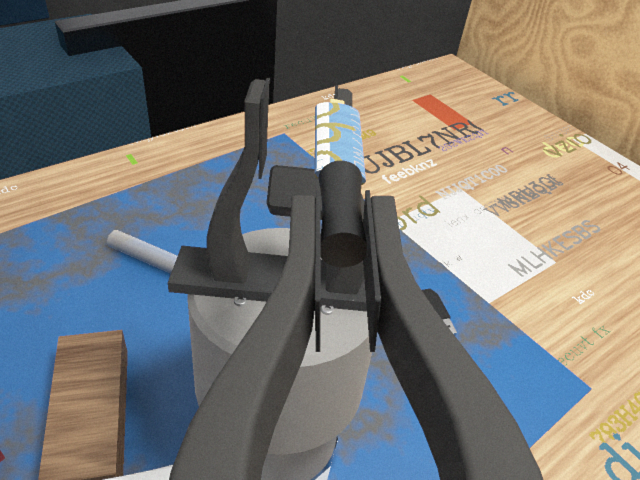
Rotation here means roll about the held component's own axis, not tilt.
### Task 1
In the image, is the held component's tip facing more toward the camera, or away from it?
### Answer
Away

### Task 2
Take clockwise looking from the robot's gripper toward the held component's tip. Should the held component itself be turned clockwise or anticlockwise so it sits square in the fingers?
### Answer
Anticlockwise
